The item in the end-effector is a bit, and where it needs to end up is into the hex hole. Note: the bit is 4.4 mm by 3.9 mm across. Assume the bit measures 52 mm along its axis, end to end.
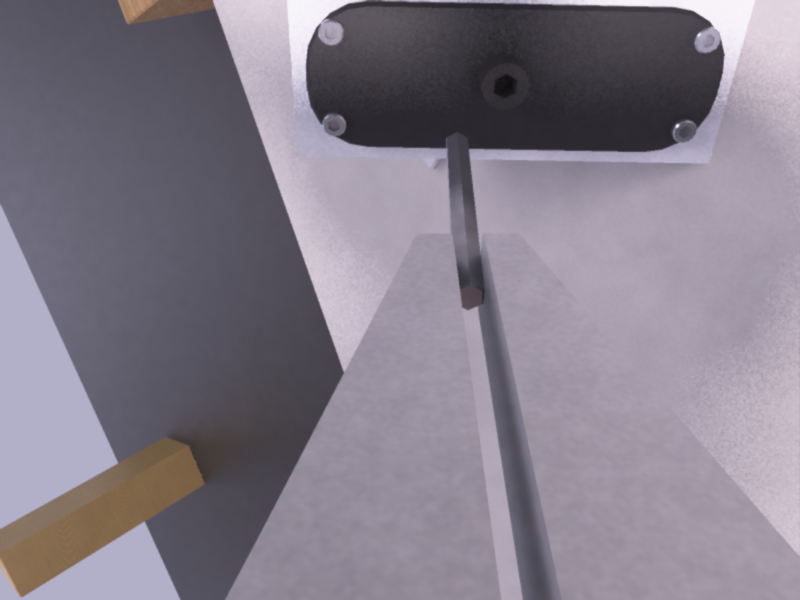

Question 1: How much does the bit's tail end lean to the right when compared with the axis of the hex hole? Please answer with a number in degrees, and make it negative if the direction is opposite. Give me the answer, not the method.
-2
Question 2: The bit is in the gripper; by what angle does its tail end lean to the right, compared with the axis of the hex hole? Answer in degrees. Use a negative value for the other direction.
-2
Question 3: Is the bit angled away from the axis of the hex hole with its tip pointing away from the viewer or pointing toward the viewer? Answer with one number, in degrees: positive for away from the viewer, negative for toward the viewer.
+1
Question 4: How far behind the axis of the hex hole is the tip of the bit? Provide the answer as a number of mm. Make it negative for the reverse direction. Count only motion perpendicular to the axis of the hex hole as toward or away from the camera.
+3.8
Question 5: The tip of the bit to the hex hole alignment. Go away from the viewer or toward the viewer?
Toward
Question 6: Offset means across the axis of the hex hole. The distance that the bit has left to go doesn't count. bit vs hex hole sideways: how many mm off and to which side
11.4 mm, left
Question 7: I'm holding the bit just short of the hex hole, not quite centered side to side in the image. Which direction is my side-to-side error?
Leftward.
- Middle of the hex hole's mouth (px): (505, 87)
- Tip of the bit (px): (456, 142)
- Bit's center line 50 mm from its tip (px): (468, 289)
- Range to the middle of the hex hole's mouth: 14.9 cm
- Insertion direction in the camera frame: [0.00, -0.57, 0.82]
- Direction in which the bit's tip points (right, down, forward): [0.03, -0.56, 0.83]
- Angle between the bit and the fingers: 2 degrees
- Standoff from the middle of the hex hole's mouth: 10.8 mm
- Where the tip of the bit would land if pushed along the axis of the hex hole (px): (453, 121)
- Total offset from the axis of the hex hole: 12.0 mm
